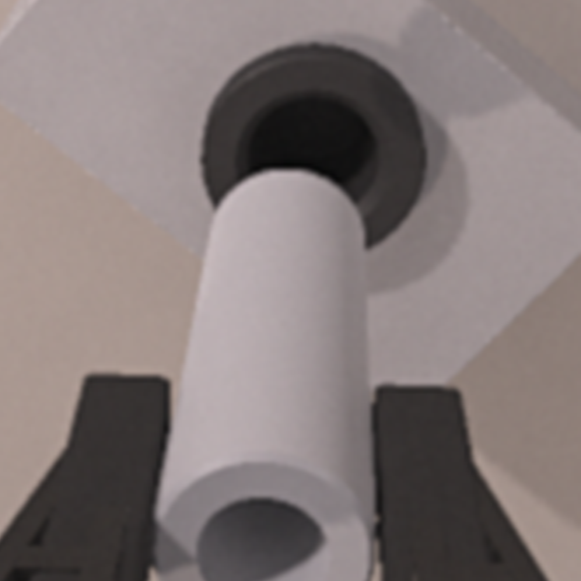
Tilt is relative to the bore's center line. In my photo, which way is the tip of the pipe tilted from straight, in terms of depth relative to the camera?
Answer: Away from the camera
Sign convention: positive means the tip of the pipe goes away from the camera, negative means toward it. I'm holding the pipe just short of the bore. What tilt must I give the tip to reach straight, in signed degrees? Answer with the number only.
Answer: -2.0
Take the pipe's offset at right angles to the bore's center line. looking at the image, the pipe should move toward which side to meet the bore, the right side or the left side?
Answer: the right side
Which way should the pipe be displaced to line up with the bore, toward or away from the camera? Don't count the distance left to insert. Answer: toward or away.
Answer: away
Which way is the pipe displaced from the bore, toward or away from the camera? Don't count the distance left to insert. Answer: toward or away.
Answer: toward
